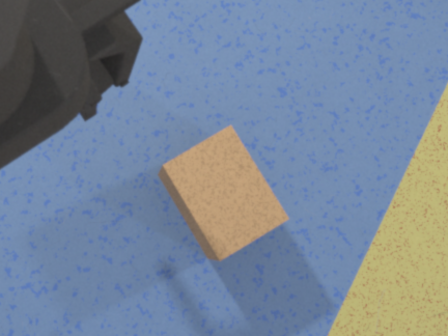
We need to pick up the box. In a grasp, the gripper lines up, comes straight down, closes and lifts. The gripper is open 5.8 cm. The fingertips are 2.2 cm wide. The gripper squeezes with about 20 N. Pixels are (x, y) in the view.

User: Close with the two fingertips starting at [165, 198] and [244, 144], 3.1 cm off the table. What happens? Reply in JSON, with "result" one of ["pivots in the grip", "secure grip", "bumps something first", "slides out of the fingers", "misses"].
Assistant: {"result": "secure grip"}
